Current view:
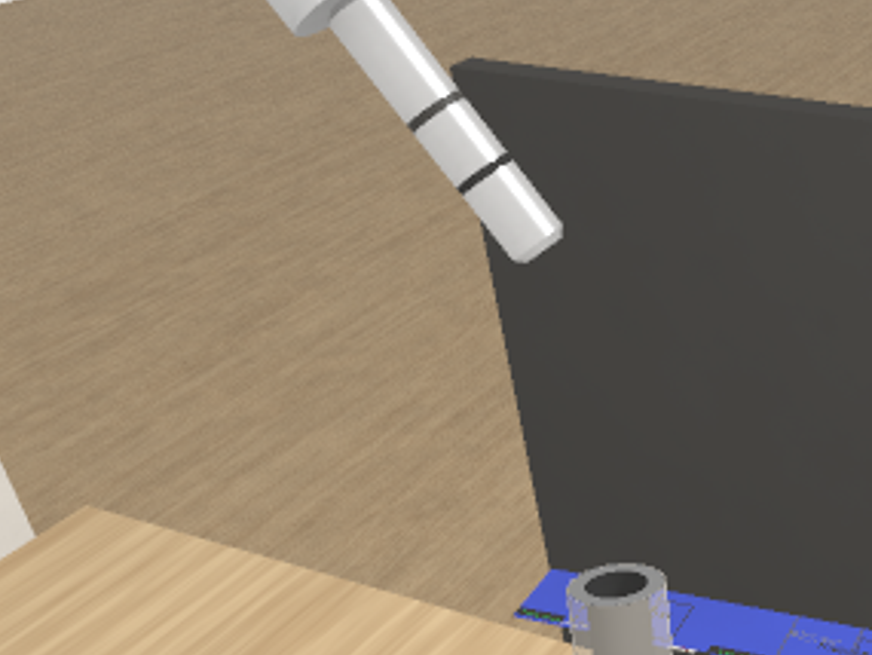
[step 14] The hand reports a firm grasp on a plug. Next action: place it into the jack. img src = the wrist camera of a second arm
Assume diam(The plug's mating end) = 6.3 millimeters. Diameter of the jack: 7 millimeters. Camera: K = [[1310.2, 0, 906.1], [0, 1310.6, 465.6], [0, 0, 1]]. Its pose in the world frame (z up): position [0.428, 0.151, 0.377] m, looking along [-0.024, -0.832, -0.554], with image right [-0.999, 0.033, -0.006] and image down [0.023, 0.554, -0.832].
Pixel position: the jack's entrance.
[616, 584]
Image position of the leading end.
[543, 250]
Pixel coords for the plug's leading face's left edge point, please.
[526, 262]
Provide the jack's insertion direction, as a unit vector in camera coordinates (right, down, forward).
[0.01, 0.93, 0.36]
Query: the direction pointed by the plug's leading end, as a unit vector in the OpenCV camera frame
[0.56, 0.78, 0.29]
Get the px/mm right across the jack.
9.2
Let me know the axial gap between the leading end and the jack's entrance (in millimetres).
36.6
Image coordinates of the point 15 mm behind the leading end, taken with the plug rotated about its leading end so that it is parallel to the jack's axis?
[526, 103]
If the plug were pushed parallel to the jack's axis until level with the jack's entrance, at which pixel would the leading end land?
[579, 564]
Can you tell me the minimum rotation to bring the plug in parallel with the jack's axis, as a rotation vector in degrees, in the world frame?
[-1, -32, -7]
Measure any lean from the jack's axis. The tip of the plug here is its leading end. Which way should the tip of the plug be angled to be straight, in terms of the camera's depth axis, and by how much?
Away from the camera, 10°
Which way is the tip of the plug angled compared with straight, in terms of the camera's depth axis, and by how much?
Toward the camera, 10°
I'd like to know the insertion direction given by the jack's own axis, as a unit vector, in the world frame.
[0.00, 0.22, -0.98]
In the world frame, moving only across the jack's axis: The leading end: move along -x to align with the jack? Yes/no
Yes
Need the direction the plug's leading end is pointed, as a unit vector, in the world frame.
[-0.55, 0.20, -0.81]
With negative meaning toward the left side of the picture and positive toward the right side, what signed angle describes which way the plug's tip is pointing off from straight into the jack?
+32°
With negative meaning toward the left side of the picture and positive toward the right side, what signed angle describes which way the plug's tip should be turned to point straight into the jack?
-32°
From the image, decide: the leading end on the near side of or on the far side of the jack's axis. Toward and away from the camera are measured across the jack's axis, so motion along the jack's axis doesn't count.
Far side
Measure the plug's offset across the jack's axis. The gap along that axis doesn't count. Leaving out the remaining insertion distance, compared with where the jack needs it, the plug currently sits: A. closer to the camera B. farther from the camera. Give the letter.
B
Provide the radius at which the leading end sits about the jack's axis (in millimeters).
7.5
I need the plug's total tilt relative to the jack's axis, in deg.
33
